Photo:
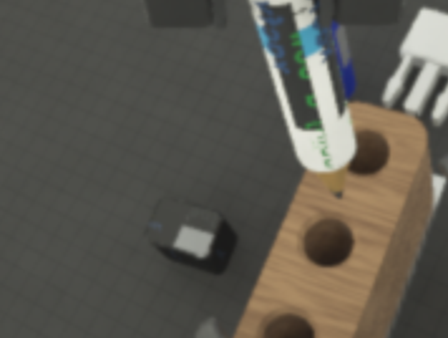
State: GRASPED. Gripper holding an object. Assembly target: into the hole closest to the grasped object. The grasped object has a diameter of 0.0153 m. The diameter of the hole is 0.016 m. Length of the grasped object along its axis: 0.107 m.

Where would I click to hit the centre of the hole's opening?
(327, 240)
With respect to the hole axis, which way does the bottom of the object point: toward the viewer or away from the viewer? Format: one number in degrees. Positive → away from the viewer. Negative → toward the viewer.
-9.7
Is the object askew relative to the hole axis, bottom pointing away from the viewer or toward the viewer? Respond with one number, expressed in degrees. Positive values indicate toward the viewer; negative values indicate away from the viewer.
9.7
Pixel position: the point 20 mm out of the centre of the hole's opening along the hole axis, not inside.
(315, 217)
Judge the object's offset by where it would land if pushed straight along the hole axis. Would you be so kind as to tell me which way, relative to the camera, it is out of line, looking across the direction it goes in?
Away from the camera
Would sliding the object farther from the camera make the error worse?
Yes
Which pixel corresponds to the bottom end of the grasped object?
(339, 197)
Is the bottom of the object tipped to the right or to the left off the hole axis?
left
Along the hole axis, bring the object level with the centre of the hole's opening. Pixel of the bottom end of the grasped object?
(350, 224)
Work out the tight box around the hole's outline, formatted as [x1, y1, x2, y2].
[301, 216, 353, 265]
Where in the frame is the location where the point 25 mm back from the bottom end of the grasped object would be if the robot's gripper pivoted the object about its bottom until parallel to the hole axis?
(324, 160)
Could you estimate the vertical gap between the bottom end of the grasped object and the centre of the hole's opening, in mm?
22
